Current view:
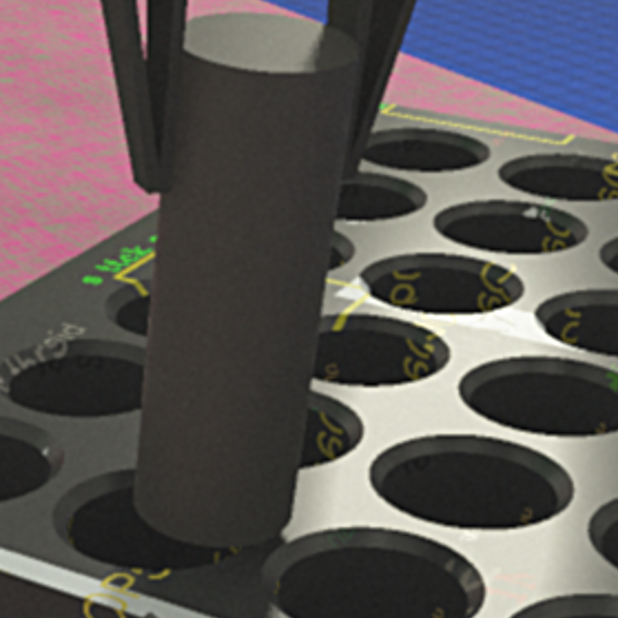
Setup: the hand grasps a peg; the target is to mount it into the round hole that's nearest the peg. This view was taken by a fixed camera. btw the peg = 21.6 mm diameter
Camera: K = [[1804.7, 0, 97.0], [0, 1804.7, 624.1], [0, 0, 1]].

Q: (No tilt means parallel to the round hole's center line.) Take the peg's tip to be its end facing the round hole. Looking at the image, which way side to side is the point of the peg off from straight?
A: Left

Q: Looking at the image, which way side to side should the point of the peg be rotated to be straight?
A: Right

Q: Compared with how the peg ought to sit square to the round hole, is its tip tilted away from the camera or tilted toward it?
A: Away from the camera

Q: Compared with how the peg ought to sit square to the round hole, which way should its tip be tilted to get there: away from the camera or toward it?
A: Toward it

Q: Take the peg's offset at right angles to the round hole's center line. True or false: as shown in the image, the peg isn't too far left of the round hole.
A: True

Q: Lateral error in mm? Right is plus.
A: 7.6 mm

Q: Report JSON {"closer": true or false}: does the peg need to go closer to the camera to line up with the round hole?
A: {"closer": false}
